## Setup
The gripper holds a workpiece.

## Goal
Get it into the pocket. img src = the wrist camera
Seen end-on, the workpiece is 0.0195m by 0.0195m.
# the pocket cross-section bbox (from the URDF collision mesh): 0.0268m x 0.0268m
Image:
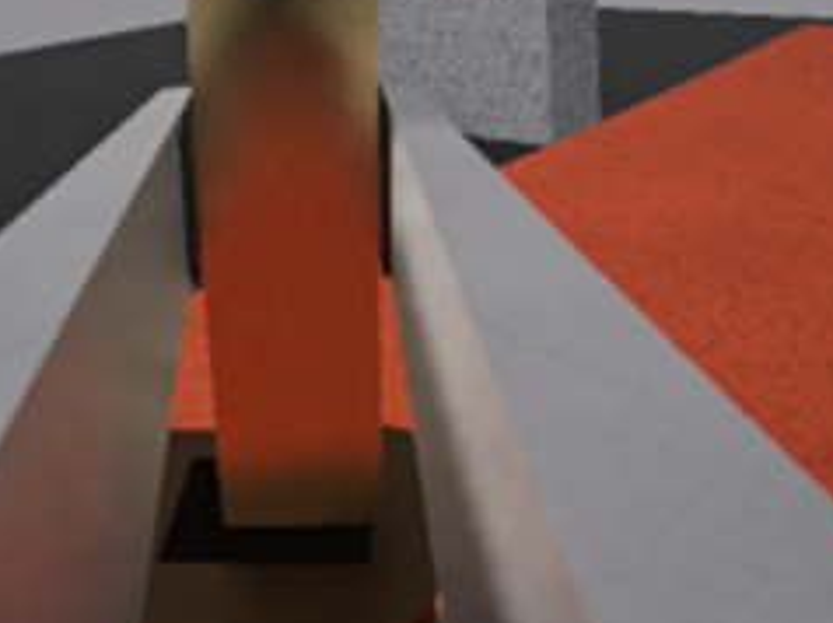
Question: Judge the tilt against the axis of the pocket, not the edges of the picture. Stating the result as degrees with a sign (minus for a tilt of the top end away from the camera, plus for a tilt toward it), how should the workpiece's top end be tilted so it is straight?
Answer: -4°

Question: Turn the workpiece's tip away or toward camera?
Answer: toward

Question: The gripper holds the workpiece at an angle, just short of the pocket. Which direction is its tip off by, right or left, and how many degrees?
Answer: Left, 2 degrees

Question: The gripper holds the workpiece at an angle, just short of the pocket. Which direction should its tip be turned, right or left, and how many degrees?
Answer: Right, 2 degrees

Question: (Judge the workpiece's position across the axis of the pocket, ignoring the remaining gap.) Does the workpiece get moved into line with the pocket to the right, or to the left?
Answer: left

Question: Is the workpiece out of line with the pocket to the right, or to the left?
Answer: right

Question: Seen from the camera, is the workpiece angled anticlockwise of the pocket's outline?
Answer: Yes

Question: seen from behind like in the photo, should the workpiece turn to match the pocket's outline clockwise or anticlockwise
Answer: clockwise

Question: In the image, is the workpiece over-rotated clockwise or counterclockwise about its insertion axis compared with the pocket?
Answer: counterclockwise
